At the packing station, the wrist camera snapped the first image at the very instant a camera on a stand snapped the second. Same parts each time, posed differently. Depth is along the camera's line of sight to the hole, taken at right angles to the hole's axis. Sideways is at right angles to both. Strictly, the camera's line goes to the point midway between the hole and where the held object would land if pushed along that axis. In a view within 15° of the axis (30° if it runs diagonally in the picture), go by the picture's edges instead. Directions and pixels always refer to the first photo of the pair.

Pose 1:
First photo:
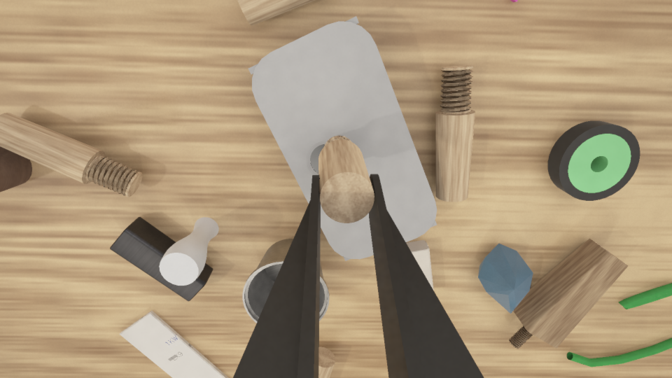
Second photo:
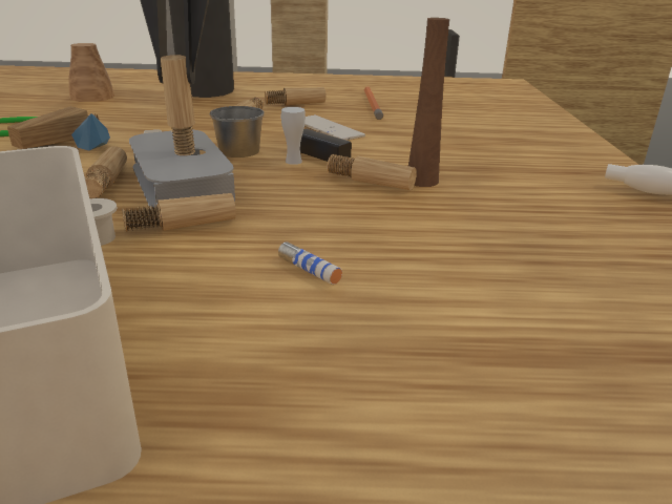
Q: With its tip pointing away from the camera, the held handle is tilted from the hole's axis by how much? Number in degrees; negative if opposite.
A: 2
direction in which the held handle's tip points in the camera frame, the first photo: [-0.03, -0.32, 0.95]
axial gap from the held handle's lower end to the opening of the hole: 0.5 mm

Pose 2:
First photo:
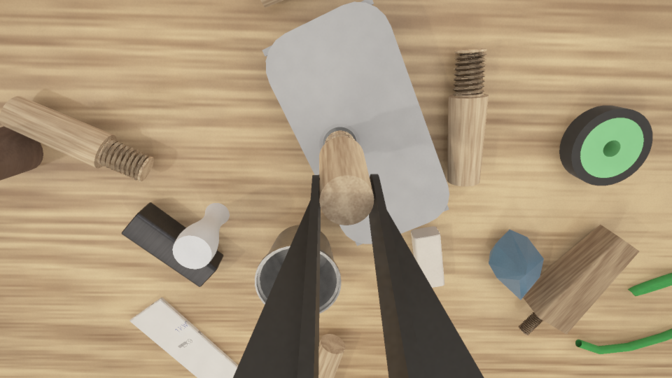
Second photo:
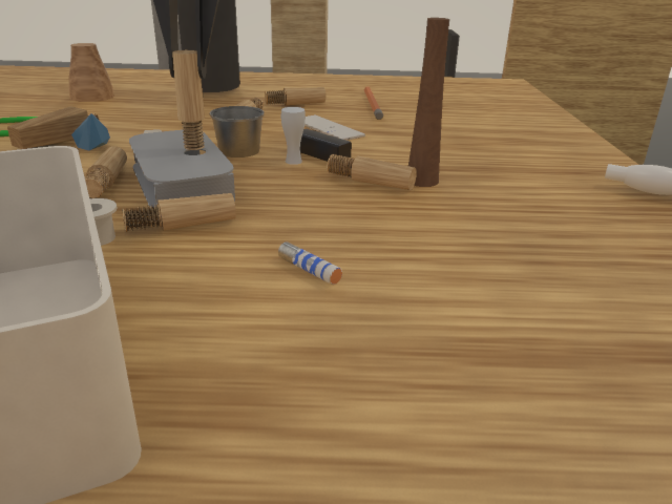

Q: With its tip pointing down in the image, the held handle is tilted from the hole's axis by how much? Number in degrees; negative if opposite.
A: 0
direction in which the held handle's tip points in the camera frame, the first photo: [-0.02, -0.36, 0.93]
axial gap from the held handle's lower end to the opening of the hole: 3.0 mm

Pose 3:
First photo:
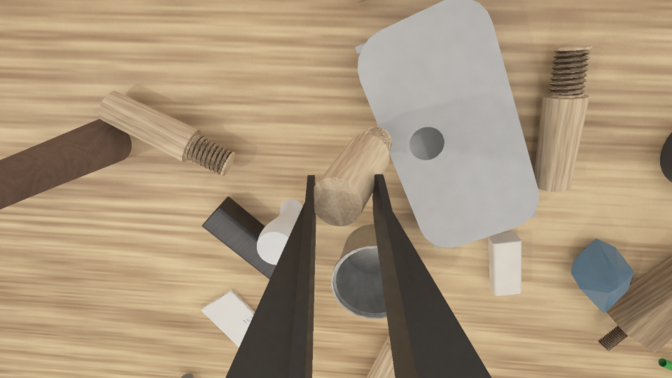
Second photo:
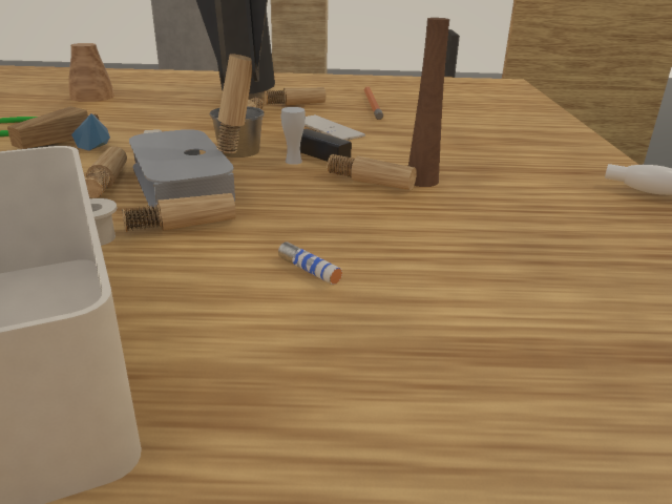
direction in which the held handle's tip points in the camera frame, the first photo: [0.28, -0.39, 0.88]
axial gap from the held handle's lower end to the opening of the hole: 1.7 mm
